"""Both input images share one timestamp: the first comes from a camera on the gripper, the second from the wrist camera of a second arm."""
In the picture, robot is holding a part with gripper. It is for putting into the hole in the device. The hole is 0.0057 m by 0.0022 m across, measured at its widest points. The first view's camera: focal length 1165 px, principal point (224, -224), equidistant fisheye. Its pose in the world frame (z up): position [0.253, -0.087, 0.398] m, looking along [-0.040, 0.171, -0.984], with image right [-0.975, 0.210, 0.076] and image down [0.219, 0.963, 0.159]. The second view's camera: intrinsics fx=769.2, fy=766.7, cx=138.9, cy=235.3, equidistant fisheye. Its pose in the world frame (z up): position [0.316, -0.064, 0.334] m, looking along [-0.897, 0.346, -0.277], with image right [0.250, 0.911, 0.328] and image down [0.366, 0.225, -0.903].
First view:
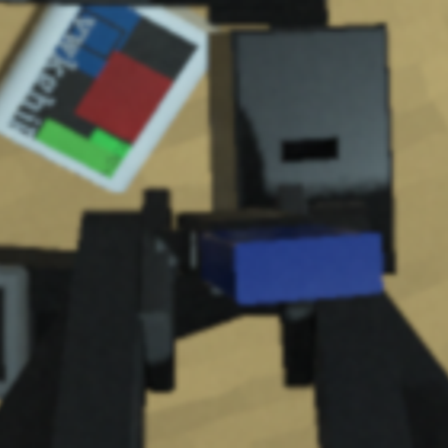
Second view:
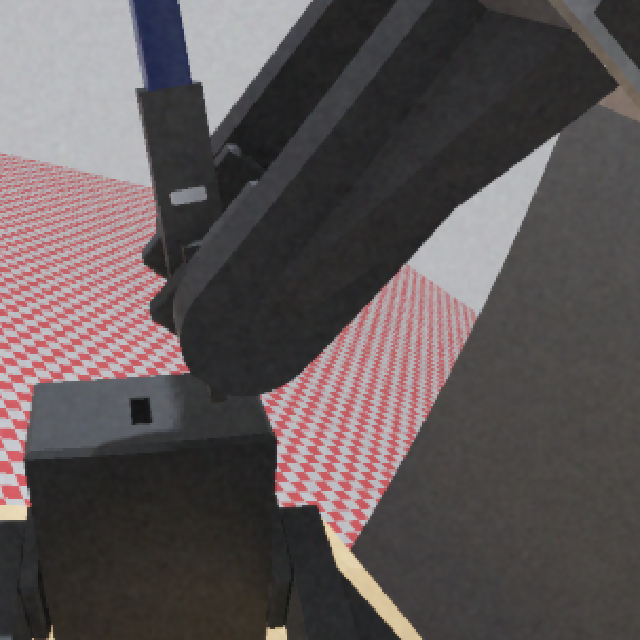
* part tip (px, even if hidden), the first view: (205, 235)
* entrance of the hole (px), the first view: (309, 150)
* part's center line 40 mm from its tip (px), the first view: (297, 264)
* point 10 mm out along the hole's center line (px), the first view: (326, 159)
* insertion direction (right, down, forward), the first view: [-0.08, 0.23, 0.97]
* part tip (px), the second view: (216, 391)
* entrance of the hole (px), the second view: (140, 410)
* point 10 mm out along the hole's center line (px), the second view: (135, 329)
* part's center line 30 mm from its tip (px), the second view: (163, 69)
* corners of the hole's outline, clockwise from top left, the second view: (129, 398), (148, 397), (152, 422), (132, 424)
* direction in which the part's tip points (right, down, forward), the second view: [0.17, 0.96, 0.23]
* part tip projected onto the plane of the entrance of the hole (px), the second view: (216, 461)
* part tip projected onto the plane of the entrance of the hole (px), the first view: (200, 222)
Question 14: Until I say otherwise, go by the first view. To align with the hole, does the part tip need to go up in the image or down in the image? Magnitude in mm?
up, 7.2 mm
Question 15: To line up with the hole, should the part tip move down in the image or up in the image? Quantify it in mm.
up, 7.2 mm
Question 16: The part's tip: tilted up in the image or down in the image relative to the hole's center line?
down
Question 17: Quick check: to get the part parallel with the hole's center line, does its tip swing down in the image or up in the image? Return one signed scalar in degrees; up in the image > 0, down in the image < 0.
7
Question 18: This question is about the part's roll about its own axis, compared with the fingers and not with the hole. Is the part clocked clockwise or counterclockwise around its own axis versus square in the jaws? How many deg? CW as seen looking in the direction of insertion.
counterclockwise, 1°
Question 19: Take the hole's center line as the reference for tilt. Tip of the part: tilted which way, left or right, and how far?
4° to the left
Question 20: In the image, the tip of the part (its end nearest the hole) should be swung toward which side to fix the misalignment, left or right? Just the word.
right
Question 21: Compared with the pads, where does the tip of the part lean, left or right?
left
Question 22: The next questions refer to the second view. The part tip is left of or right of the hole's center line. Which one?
right
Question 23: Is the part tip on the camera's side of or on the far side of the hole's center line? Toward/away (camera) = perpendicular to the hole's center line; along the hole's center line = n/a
camera's side
